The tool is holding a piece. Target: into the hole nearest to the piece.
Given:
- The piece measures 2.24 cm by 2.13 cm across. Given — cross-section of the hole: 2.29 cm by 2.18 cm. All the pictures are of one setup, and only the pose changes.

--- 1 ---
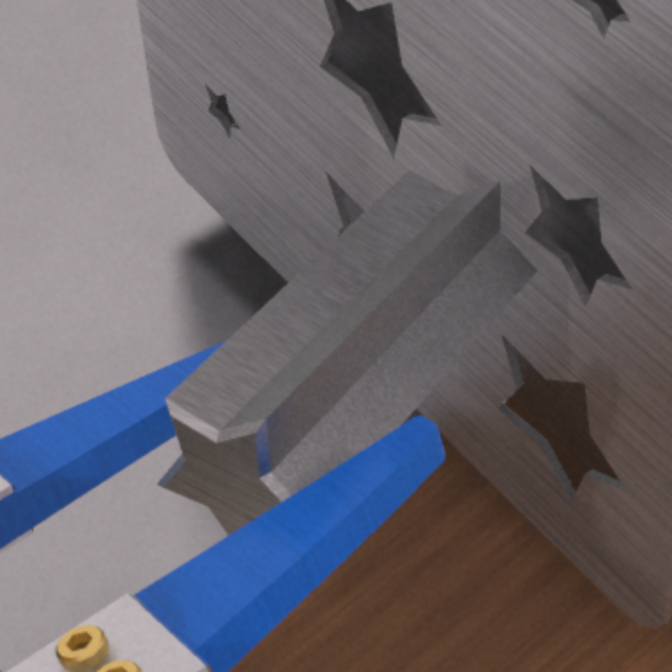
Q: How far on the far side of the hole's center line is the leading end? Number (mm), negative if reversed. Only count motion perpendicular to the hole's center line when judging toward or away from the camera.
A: 2.9
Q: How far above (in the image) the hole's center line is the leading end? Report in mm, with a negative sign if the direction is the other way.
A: 8.5
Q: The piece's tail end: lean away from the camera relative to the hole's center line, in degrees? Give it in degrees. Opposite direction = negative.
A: -25

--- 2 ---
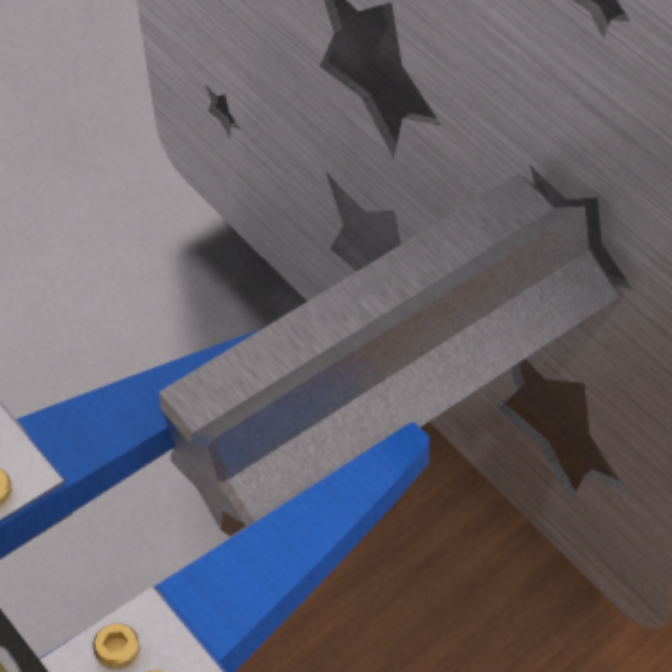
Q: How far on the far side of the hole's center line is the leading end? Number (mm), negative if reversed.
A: 0.0
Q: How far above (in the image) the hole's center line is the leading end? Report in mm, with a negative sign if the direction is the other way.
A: 0.0
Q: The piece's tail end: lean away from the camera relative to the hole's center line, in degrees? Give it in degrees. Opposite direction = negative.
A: 0

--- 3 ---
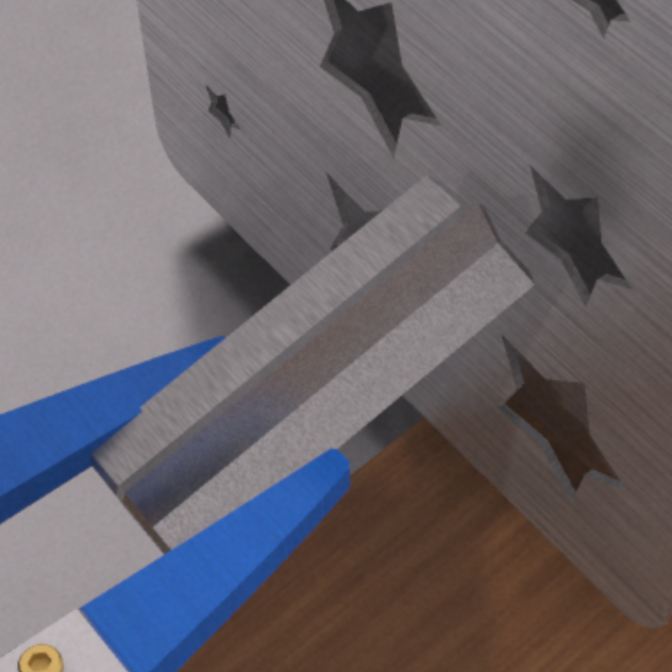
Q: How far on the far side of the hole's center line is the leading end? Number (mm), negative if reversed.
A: 3.3
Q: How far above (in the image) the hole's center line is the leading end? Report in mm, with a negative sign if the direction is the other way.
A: 6.8
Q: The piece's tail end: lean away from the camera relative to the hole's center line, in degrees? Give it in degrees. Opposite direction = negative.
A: 12

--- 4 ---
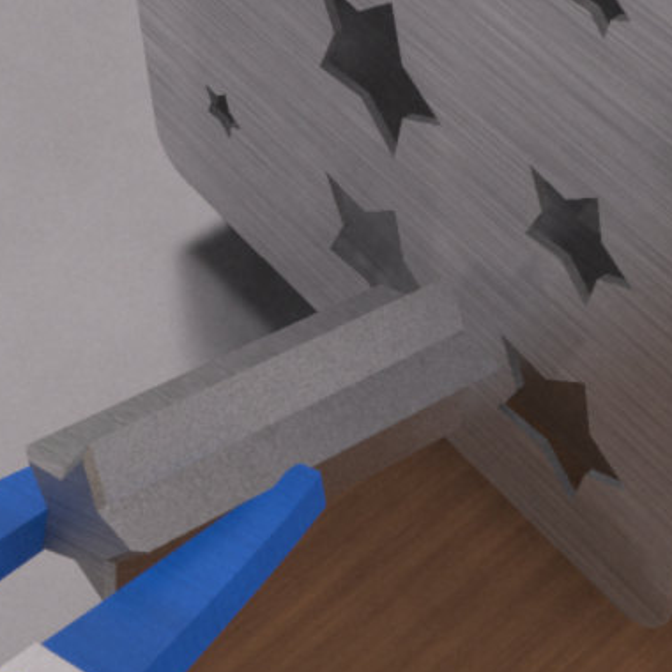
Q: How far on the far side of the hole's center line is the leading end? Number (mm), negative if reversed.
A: 0.6
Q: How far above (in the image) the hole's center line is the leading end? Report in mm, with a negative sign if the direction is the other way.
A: -2.4
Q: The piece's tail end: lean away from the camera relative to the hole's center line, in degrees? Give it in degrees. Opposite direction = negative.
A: -18

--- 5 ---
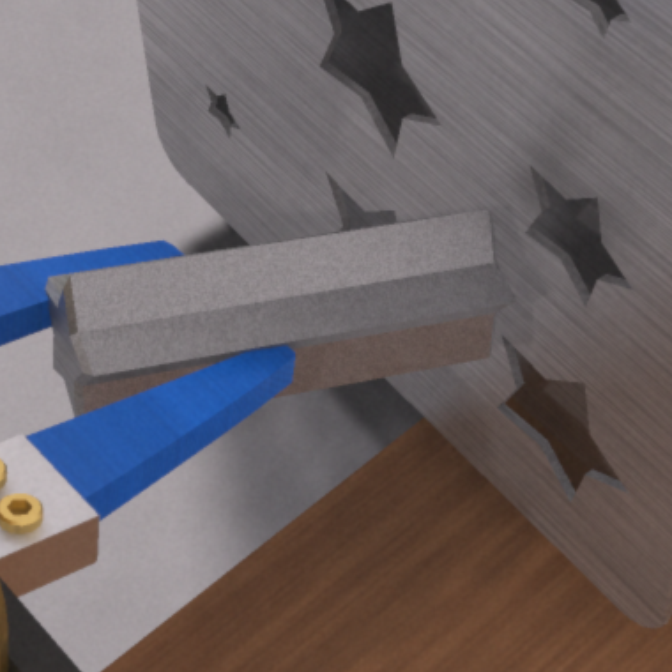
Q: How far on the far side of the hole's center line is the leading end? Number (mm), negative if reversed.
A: 12.9

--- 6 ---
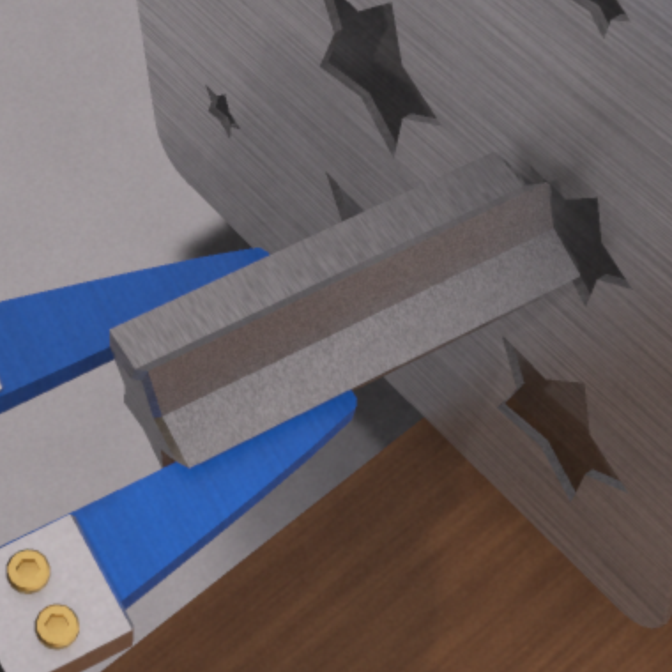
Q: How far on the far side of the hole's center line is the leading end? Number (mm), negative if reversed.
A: 2.8
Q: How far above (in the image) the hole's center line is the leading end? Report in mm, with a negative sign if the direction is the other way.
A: 4.5
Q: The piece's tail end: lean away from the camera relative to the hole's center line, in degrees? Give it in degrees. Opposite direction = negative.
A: 4
